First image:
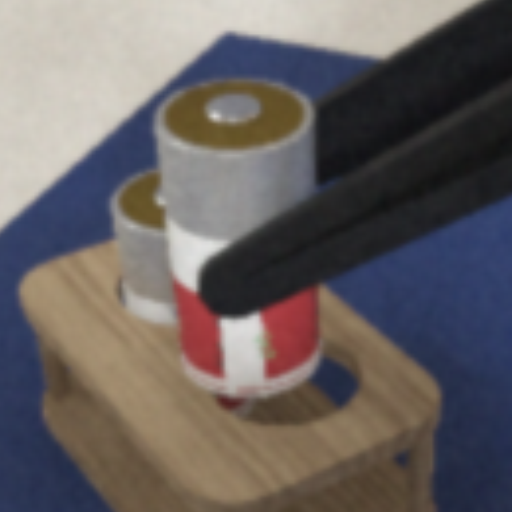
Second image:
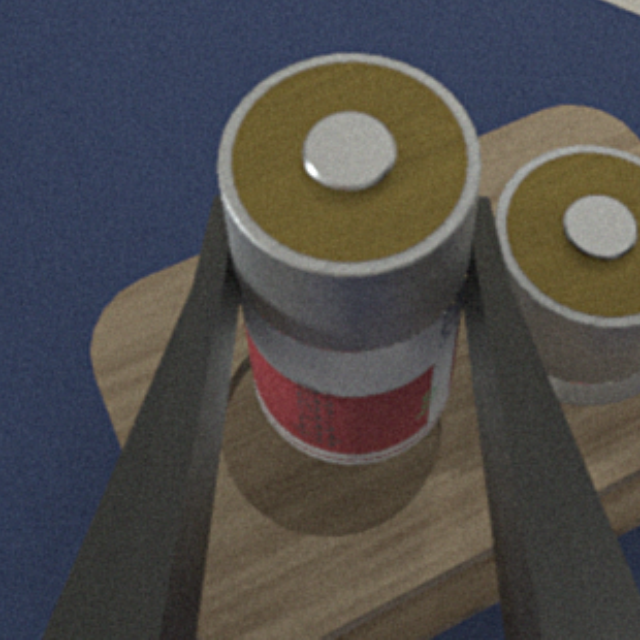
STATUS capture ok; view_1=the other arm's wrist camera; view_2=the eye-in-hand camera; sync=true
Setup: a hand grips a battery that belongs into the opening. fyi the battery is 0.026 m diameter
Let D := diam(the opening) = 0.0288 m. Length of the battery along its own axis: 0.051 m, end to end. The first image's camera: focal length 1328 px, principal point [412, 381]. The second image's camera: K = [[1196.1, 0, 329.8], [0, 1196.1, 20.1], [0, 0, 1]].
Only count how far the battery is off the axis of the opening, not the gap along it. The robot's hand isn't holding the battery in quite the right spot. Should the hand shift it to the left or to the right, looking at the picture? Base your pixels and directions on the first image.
It should shift it to the right.
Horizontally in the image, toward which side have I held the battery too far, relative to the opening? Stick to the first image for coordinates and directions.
The left.
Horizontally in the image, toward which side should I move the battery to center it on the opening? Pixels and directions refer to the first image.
The right.
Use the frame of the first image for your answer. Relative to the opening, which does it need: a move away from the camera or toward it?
toward
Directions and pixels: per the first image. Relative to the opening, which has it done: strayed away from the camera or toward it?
away
